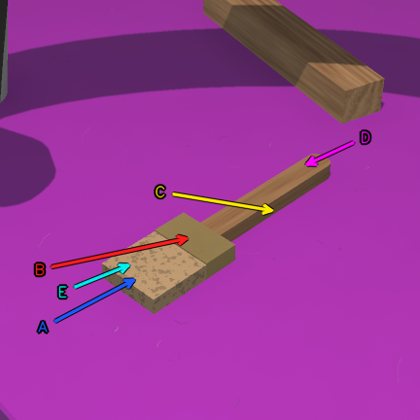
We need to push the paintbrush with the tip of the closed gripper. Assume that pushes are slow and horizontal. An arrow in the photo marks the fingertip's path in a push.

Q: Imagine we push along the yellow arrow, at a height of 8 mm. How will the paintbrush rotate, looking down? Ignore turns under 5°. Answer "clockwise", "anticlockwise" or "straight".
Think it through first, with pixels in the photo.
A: The push goes from [173, 194] to [271, 210].
In the photo, it goes mostly right.
The center of mass is at [211, 234].
The push's line passes above the center of mass.
Pushing right, above the center of mass, turns it clockwise.
Answer: clockwise
